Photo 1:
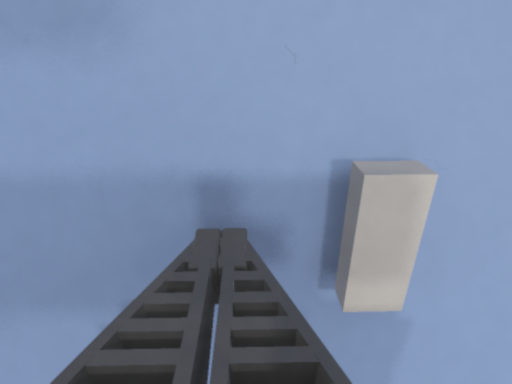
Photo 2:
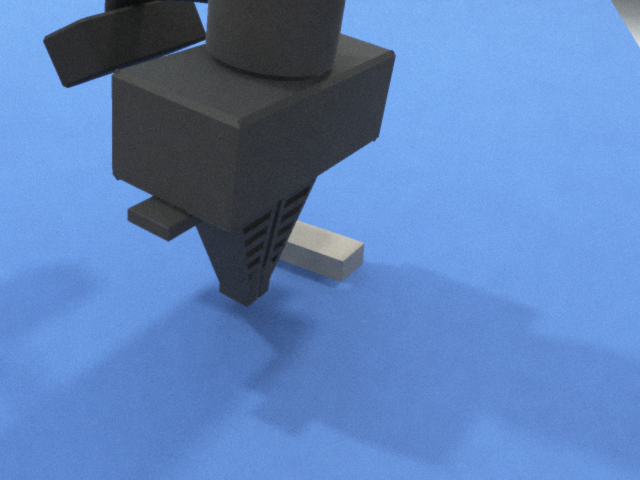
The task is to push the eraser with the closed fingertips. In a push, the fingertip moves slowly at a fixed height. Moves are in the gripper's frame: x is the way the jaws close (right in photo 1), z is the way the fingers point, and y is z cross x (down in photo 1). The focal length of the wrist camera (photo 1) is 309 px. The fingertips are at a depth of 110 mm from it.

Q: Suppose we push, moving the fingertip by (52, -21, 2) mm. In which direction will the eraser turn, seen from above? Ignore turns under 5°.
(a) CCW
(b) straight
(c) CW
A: c
